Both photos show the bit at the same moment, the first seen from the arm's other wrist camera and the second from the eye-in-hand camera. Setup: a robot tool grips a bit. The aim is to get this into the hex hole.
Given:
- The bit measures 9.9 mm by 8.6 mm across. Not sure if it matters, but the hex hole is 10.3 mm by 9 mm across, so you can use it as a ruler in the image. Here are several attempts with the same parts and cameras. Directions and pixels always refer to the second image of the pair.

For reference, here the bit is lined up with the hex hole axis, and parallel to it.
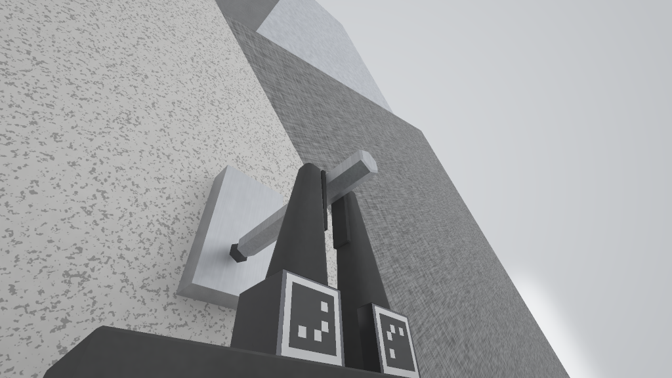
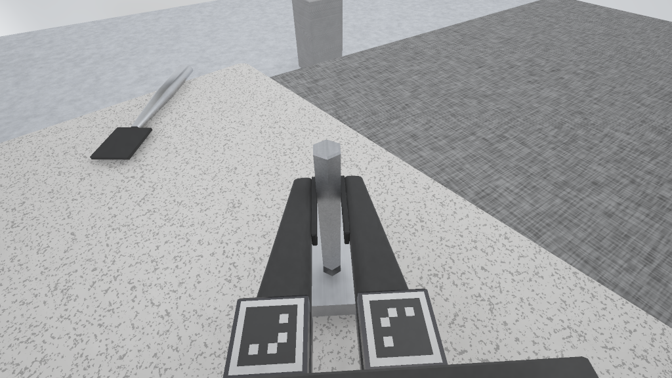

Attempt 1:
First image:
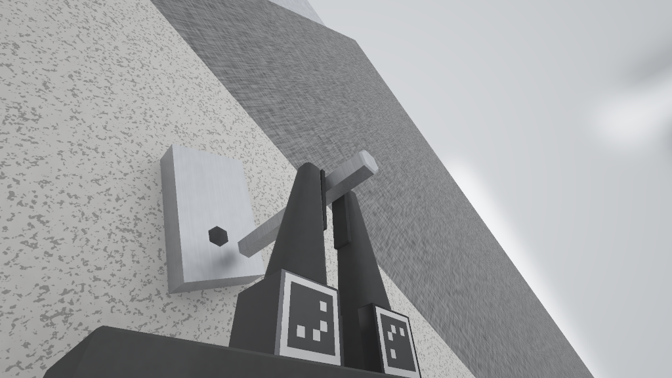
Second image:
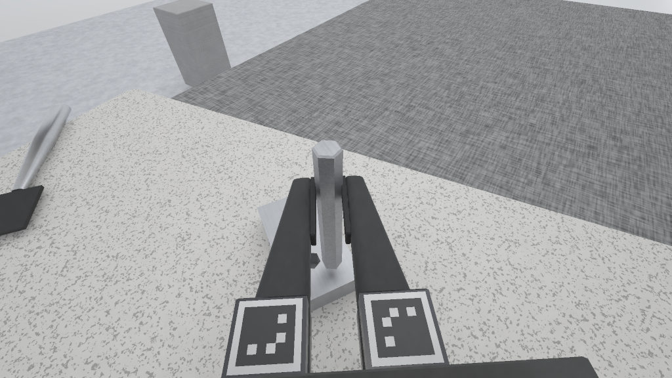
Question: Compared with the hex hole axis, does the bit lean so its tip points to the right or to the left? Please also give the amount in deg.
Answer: Left, 0.5°
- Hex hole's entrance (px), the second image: (310, 260)
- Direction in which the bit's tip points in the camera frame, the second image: [0.01, 0.68, 0.74]

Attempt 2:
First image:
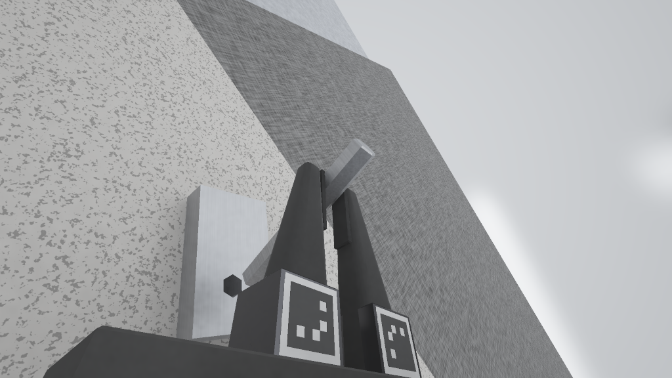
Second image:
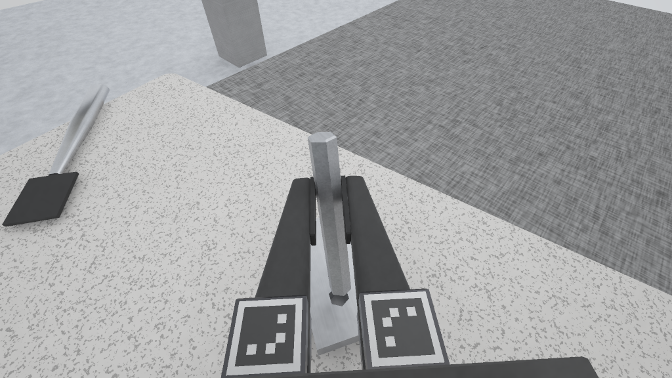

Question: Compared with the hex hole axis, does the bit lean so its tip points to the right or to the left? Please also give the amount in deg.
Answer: Right, 6.9°
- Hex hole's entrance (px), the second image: (338, 296)
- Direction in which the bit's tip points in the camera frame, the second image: [0.09, 0.86, 0.50]

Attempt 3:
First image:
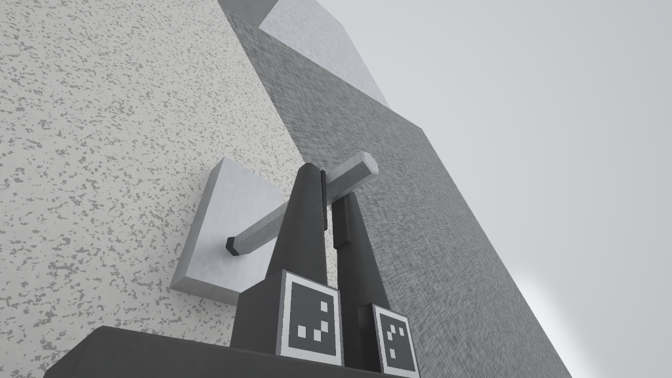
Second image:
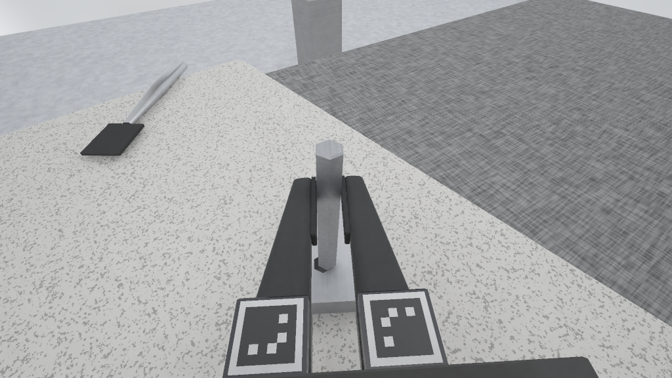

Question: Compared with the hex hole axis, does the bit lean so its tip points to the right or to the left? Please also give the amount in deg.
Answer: Left, 2.5°
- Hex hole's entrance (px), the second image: (322, 263)
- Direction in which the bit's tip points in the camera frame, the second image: [-0.03, 0.68, 0.74]

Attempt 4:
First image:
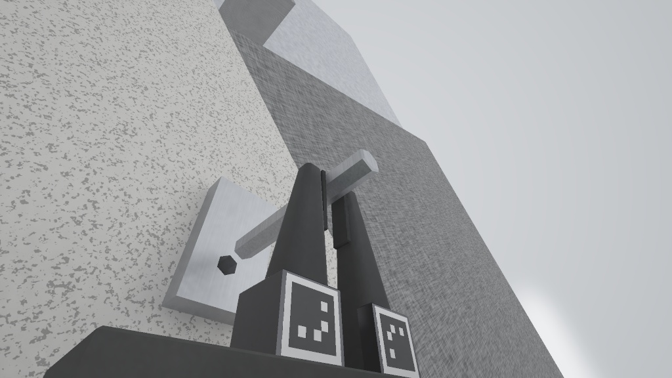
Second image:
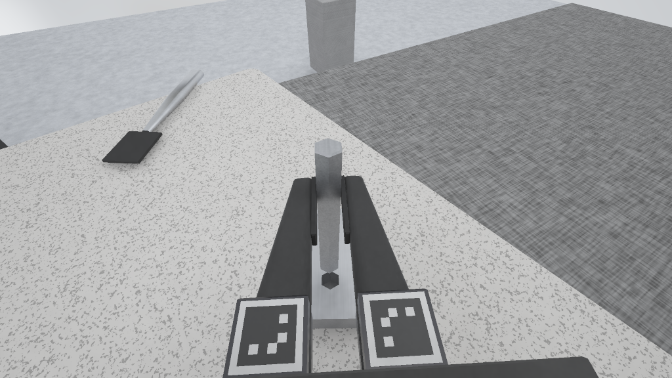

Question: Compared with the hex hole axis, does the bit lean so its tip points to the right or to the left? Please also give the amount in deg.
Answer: Left, 1.5°
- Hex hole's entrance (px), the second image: (330, 279)
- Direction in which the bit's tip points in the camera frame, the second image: [-0.01, 0.70, 0.71]
